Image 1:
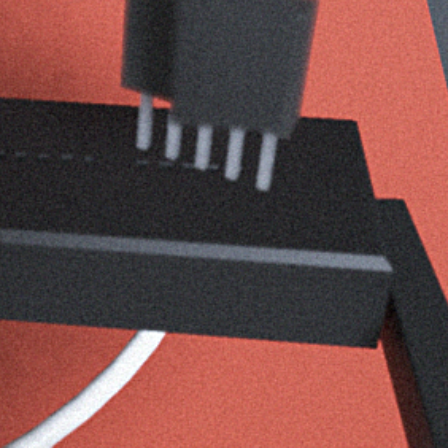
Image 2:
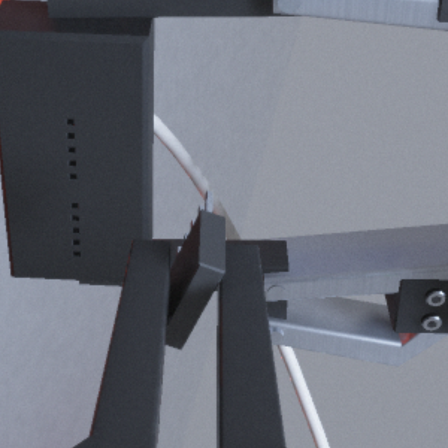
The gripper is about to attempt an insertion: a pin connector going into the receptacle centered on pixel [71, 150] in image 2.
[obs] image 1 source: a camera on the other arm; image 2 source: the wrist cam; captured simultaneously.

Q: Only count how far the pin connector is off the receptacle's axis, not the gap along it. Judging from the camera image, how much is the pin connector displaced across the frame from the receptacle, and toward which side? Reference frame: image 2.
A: 26.3 mm toward the right

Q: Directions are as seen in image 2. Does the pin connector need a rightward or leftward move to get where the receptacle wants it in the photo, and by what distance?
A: Leftward, 26.3 mm

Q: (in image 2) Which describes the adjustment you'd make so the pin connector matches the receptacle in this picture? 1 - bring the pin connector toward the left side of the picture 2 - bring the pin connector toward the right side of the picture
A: 1

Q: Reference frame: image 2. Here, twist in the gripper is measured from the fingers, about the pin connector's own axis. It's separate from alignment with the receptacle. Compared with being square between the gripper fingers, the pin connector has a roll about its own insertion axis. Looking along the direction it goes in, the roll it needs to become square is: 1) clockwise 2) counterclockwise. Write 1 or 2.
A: 2

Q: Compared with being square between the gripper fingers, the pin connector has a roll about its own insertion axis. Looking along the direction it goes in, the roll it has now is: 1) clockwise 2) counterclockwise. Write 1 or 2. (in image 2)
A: 1

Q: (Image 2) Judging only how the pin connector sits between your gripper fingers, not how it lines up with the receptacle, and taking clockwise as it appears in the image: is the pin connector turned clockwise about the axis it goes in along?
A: Yes

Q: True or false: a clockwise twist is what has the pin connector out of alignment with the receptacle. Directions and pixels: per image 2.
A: True

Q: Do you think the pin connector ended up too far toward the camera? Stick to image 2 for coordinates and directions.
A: Yes

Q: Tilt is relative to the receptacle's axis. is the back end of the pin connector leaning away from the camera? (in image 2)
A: no

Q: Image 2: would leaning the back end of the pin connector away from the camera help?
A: yes
